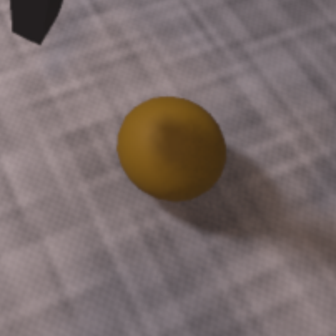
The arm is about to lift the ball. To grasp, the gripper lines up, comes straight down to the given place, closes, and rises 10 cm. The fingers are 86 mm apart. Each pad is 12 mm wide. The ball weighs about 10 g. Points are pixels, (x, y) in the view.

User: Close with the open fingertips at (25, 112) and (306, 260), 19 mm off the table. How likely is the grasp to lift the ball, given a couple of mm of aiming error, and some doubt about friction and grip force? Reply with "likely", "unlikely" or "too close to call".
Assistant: unlikely
